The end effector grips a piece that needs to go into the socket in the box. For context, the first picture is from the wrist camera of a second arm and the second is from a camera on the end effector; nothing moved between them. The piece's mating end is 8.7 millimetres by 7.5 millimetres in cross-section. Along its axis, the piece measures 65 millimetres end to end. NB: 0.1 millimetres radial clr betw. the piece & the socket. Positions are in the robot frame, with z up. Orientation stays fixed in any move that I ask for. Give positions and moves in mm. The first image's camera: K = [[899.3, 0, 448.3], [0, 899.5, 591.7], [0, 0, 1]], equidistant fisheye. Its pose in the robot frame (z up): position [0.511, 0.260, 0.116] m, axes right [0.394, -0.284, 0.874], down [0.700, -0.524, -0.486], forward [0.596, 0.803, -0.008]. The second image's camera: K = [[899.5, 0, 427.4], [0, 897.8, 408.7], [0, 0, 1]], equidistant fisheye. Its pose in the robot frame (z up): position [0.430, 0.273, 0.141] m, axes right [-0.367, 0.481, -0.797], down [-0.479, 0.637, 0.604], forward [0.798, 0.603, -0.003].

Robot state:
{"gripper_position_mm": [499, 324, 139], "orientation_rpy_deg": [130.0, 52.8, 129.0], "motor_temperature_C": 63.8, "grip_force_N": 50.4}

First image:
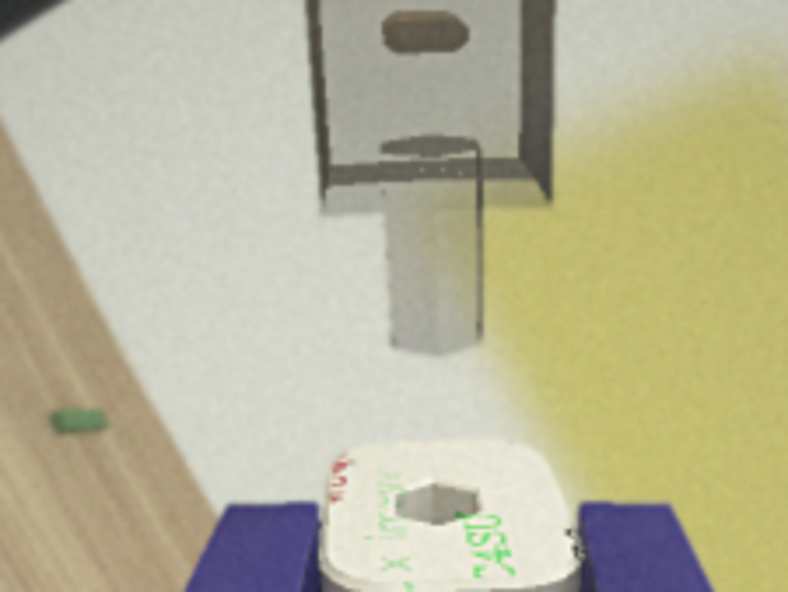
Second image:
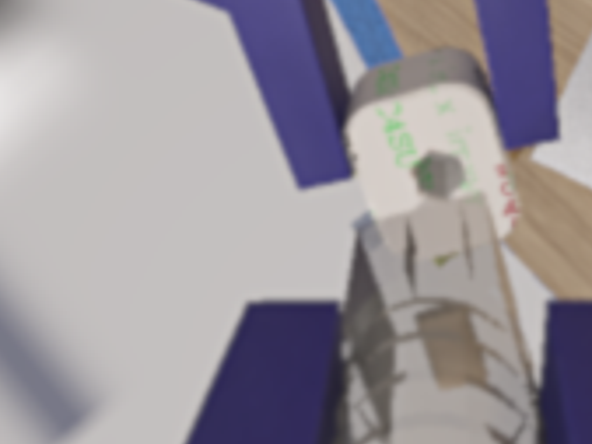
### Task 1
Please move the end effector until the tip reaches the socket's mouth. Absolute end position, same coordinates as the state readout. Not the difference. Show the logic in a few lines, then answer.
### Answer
Now at [499, 324, 139]
Move by [15, 2, -6]
x: 499 + 15 = 514
y: 324 + 2 = 326
z: 139 - 6 = 133
Answer: [514, 326, 133]

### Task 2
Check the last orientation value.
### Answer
[130.0, 52.8, 129.0]

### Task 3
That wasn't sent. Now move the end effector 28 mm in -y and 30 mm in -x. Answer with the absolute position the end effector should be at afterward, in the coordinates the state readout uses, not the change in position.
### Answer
[469, 296, 139]
